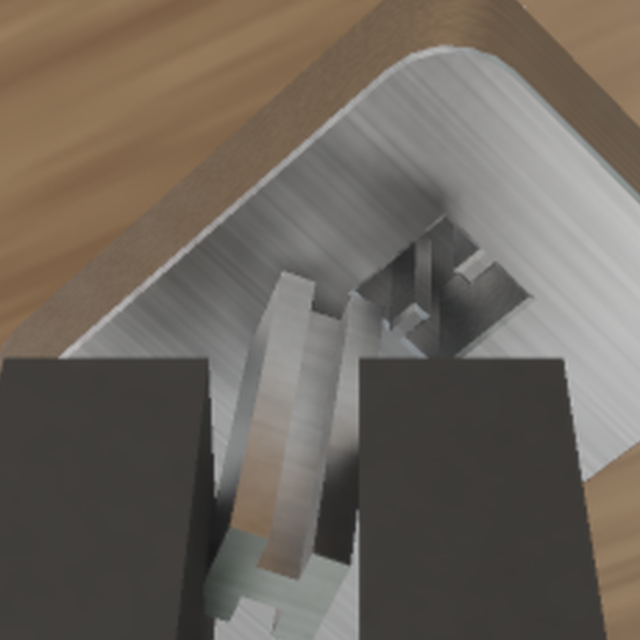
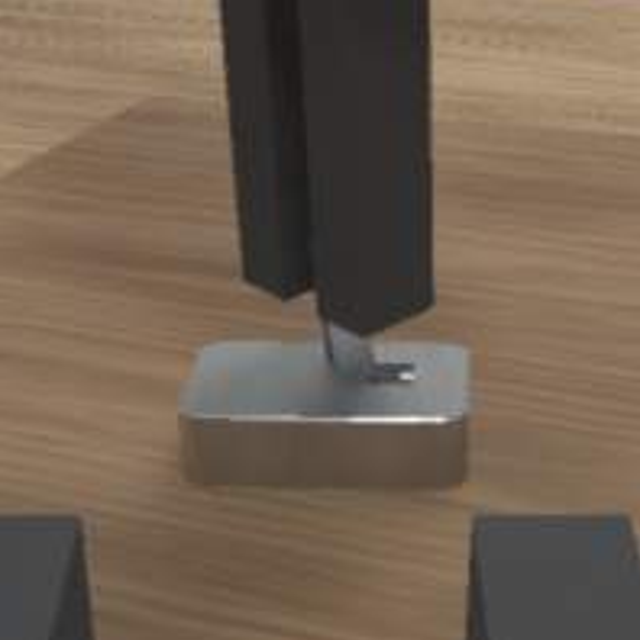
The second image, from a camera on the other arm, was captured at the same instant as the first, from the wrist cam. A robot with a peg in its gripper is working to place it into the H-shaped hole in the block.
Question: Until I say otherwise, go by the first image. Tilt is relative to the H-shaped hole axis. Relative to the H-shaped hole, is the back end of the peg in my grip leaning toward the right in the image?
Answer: No
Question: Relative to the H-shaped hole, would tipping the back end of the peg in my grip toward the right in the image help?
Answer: Yes
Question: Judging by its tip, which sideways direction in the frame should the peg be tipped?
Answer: Left
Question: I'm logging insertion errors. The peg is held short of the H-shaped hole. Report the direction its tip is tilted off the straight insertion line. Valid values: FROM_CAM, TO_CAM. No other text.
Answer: TO_CAM
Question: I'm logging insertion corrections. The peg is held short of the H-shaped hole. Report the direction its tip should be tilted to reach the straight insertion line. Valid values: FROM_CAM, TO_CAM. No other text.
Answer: FROM_CAM
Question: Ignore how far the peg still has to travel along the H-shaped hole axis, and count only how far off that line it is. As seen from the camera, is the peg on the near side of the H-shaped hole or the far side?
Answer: far
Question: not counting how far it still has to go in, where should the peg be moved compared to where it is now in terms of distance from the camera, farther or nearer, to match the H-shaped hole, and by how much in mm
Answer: nearer, 3 mm
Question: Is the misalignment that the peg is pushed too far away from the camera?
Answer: Yes
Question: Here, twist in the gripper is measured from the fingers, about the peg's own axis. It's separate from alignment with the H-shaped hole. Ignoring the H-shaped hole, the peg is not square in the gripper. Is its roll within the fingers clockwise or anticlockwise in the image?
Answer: Clockwise
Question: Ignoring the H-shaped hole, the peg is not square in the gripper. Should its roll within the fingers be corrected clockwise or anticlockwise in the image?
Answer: Anticlockwise
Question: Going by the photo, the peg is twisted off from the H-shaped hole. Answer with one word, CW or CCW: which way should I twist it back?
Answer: CW
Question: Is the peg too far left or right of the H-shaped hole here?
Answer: left
